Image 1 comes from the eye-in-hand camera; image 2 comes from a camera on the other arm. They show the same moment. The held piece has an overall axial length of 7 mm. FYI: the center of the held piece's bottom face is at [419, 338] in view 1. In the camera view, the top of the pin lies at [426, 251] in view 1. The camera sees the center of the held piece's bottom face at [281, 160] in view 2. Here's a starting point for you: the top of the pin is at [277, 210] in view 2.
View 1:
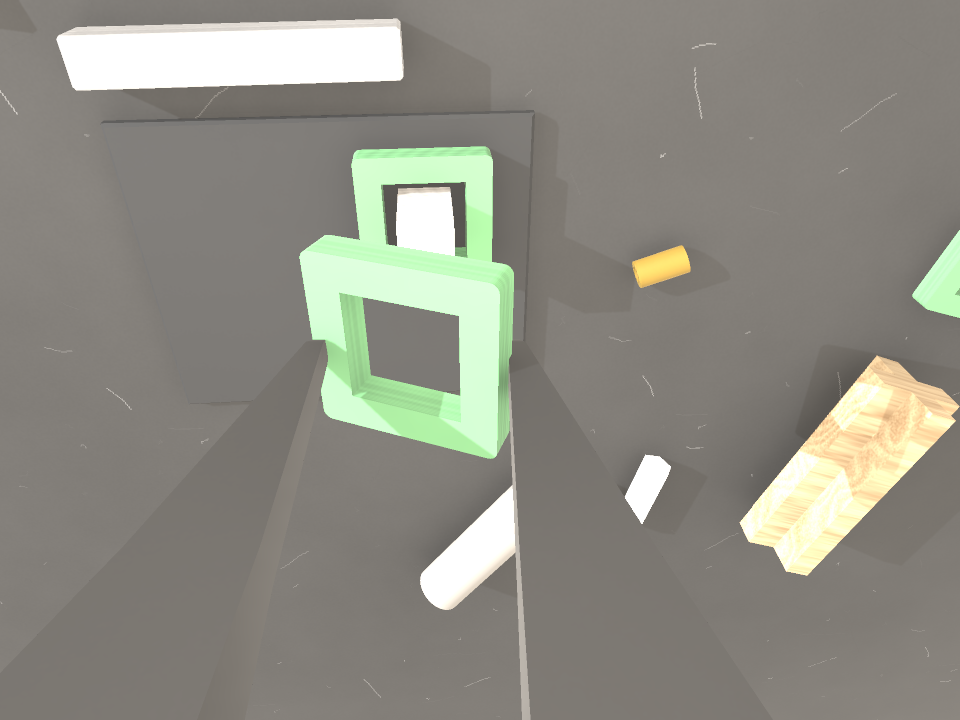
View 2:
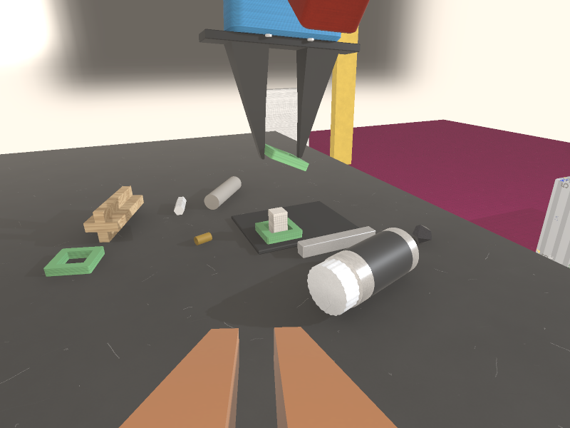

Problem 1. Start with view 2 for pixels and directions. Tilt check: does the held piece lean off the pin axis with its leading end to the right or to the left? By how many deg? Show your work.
Leading end at [281, 160]
10 mm back along its center line: [285, 149]
If it were straight, that would be at [280, 148]
The difference has a component of 4.9 px to the right
At about 1.21 px/mm, that's 4.9 / 1.21 = 4.0 mm
Its rear end leans asin(4.0 / 10) = 24° that way, so its leading end points to the left
Final answer: Left, 24°
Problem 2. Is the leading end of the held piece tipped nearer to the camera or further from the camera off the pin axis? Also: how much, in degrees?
Nearer, 9°
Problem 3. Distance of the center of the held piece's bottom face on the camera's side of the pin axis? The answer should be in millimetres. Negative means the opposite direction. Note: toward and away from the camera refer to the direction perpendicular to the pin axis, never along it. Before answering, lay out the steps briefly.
View 2: leading end at [281, 160], pin at [277, 210]
View 1: leading end at [419, 338], pin at [426, 251]
Let g be the gap along the axis, d the offset away from view 2's camera, and s the offset to the right in view 2
s ≈ 4.0 mm
In view 2 it looks 41.8 mm out along the axis: 0.93 g + 0.37 d = 41.8
In view 1 it looks 14.8 mm out along the axis: 0.44 g + 0.84 d - 0.32 s = 14.8
Solving: g = 47.2 mm, d = -5.6 mm
Final answer: 5.6
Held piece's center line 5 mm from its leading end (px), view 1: [406, 353]
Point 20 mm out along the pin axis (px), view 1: [427, 293]
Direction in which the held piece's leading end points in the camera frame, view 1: [0.36, -0.52, 0.77]
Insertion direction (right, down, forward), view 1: [-0.08, -0.57, 0.82]
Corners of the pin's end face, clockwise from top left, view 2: [268, 209], [281, 206], [287, 211], [273, 214]
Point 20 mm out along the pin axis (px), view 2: [277, 189]
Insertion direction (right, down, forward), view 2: [0.02, 0.92, 0.38]
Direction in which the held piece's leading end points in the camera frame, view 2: [-0.38, 0.90, 0.21]
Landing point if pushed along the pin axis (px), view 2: [282, 212]
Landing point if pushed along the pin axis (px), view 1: [418, 224]
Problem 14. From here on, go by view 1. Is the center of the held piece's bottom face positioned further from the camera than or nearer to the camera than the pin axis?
Nearer
